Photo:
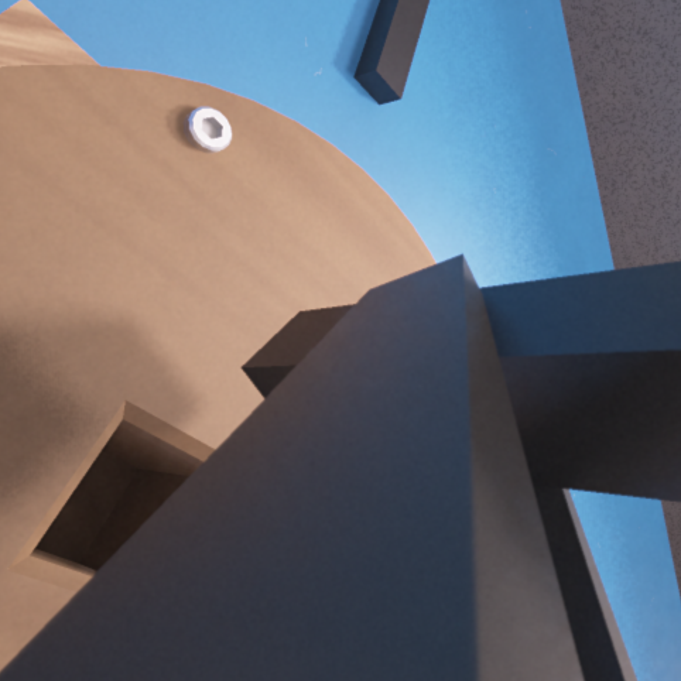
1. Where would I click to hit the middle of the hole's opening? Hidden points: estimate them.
(160, 516)

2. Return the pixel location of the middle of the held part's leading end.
(304, 384)

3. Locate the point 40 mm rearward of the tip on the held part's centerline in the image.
(604, 381)

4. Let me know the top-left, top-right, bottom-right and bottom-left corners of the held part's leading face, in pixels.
(240, 367), (299, 311), (358, 398), (310, 459)

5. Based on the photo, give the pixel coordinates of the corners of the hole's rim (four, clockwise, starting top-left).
(128, 419), (254, 485), (191, 610), (35, 557)

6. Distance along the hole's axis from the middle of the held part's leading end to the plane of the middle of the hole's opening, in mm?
17.7 mm

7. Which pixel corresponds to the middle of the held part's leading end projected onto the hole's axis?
(239, 535)

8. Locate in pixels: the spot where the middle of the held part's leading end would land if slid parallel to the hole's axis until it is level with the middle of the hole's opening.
(227, 386)

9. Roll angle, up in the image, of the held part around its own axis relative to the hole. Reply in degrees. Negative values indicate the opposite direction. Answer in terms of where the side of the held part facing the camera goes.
17

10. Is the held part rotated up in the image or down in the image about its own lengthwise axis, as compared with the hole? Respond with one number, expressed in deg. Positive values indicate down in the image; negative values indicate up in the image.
-17

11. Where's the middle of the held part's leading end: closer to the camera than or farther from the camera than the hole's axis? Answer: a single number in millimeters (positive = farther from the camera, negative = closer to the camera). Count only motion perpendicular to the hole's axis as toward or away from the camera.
4.9

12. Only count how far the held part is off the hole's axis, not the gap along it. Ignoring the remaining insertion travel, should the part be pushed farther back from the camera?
No.

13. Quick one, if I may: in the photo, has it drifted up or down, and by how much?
Up, 16.9 mm

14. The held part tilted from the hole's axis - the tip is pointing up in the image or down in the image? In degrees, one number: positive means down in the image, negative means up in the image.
-1

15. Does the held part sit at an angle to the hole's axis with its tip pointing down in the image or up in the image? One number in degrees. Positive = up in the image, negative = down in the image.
1
